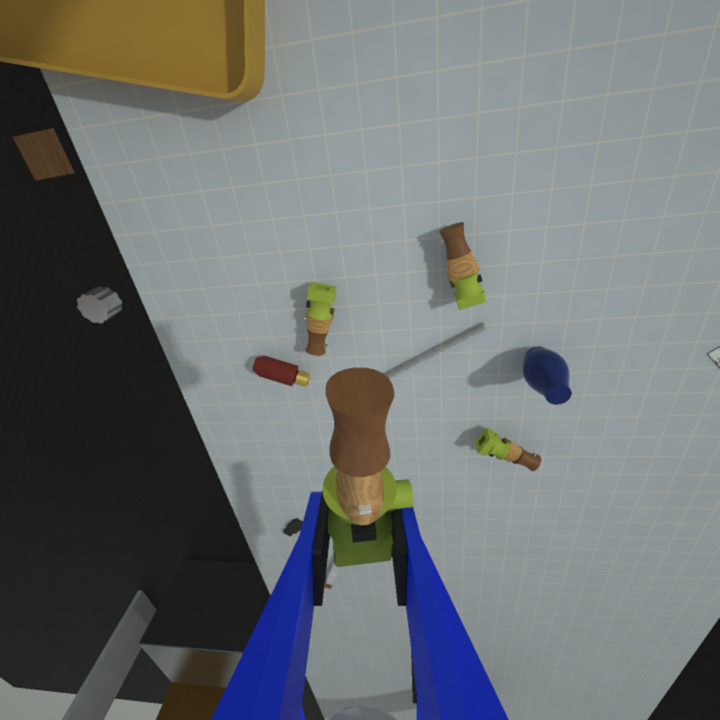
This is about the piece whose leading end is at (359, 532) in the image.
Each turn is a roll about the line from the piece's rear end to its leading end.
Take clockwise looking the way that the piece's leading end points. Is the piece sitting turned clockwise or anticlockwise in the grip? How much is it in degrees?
anticlockwise, 7°
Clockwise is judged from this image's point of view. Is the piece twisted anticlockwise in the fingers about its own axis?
yes
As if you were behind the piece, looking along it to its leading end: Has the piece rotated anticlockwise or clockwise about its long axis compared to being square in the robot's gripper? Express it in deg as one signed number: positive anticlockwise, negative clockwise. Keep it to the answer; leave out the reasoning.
7
